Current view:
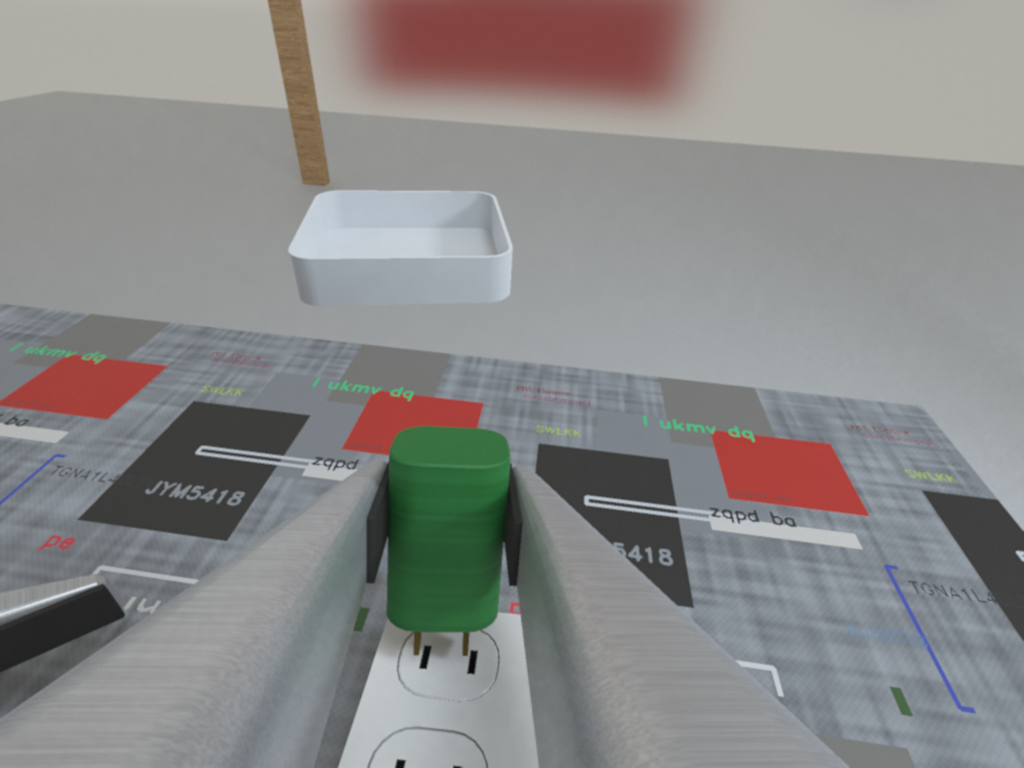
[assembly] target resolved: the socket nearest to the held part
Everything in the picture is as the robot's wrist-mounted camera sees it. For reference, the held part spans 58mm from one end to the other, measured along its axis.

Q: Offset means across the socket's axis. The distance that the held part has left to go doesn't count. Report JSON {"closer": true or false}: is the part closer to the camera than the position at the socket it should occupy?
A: {"closer": false}
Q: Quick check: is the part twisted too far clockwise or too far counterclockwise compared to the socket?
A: counterclockwise
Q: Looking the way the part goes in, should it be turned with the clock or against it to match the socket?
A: With it
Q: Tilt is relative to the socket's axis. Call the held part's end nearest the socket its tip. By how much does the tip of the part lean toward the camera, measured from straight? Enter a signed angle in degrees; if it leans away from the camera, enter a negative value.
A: 11°
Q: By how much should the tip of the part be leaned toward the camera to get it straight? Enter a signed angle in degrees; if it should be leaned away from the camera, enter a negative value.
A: -11°
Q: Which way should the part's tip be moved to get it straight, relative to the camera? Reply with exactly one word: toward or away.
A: away
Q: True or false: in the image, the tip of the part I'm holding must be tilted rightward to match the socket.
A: True
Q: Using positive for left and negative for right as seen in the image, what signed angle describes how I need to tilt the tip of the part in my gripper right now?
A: -2°
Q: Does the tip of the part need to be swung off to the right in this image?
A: Yes.
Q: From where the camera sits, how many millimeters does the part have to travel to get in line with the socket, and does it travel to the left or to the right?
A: 2 mm, to the right
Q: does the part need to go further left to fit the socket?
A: no
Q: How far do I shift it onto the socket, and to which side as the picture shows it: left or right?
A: 2 mm to the right
